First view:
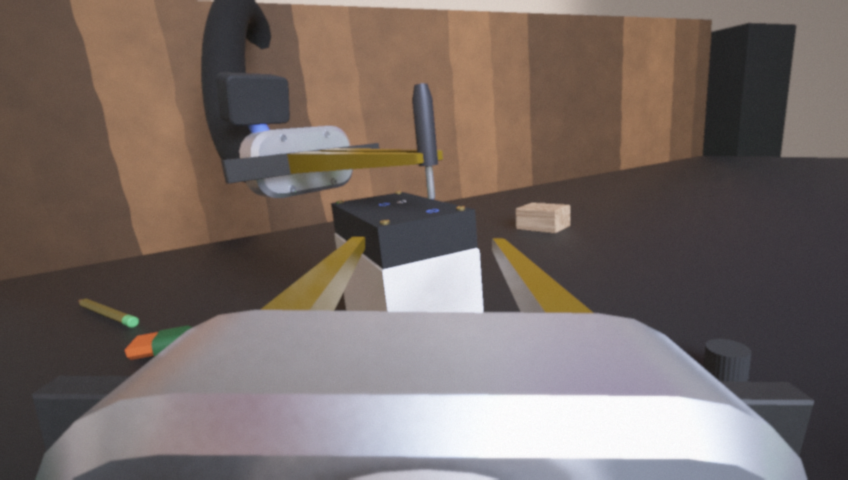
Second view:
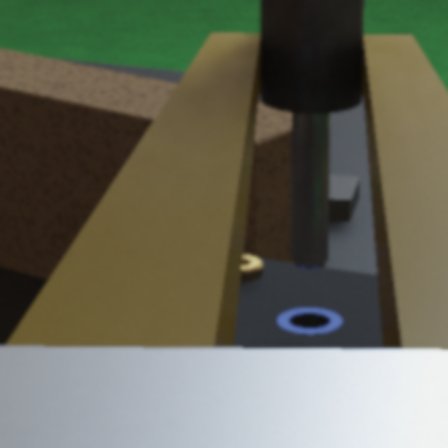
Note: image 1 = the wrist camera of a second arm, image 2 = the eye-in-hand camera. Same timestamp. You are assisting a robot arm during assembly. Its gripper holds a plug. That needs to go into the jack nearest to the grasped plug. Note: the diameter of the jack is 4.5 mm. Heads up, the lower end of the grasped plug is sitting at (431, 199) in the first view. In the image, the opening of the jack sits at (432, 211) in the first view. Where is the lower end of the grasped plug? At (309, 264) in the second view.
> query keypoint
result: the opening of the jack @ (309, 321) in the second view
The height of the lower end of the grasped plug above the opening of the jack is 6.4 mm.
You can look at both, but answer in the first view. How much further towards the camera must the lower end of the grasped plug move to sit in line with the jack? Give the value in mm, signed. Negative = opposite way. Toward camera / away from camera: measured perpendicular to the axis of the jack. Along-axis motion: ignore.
0.1

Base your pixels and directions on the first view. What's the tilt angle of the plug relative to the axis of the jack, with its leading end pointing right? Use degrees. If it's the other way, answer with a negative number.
0

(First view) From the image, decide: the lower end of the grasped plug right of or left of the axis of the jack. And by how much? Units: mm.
0.1 mm right
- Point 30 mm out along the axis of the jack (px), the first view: (427, 154)
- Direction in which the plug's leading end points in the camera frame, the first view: [0.09, 0.96, 0.26]
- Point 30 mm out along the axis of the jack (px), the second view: (313, 46)
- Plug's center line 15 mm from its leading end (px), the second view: (310, 127)
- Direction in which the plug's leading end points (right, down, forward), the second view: [-0.01, 0.97, 0.25]
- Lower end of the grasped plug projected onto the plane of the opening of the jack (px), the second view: (308, 321)
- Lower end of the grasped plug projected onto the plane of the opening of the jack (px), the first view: (432, 210)

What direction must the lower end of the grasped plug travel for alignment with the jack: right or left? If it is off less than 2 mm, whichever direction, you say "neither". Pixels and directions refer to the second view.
neither
